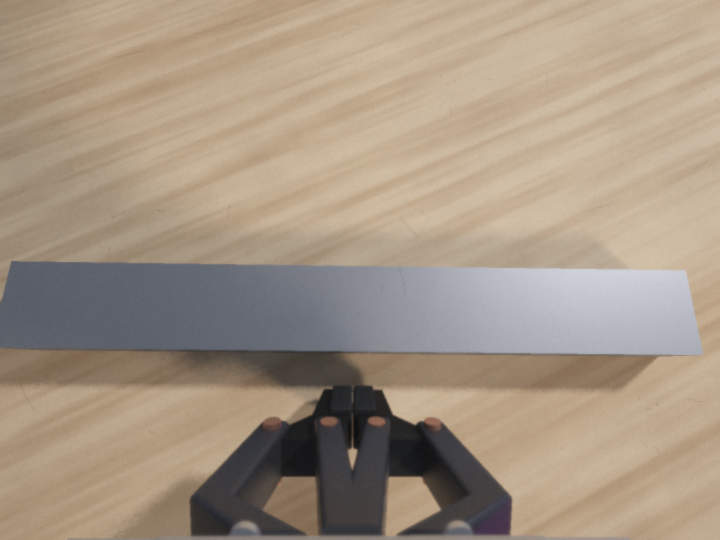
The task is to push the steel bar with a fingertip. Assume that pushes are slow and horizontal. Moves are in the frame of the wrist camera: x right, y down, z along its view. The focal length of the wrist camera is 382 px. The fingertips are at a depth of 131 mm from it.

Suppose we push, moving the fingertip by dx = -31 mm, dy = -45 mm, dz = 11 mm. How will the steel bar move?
It slides, and turns clockwise by about 15° (seen from above).

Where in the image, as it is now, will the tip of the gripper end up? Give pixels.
(270, 272)
